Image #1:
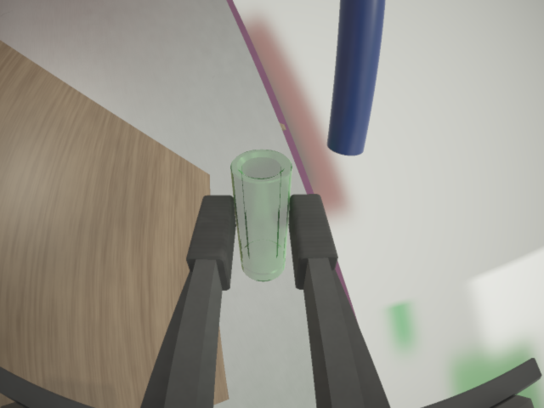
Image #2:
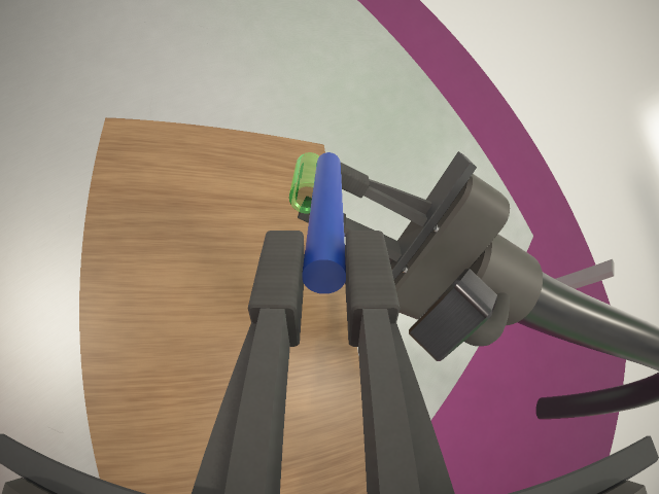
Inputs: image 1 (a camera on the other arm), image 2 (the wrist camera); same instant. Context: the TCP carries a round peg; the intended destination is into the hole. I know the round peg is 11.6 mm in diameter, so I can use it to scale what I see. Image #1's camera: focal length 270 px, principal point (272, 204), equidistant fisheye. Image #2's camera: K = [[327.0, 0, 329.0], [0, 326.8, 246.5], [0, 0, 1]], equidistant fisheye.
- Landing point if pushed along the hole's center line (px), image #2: (328, 158)

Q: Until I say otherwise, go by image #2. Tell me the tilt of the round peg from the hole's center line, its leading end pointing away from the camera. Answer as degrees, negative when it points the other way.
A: 0.6

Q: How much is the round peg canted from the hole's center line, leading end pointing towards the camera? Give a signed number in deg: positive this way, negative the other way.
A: -0.6
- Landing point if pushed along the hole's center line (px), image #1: (341, 165)
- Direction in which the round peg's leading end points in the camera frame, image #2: [0.01, -0.56, 0.83]
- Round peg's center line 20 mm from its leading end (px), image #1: (354, 83)
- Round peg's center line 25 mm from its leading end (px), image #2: (327, 182)

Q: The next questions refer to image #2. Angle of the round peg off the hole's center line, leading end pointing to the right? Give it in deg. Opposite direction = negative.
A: 1.7

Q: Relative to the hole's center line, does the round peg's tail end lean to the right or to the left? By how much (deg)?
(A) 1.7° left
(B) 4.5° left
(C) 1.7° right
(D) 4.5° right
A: A
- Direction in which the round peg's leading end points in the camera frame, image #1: [-0.01, 0.77, 0.64]
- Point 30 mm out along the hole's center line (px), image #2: (303, 226)
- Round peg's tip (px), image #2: (328, 163)
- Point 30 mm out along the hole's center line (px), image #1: (260, 68)

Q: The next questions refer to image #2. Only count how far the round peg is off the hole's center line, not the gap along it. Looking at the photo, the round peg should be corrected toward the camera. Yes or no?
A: No

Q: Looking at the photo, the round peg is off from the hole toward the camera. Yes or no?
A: Yes
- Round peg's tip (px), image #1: (345, 146)
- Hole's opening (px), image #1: (261, 164)
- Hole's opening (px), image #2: (306, 198)
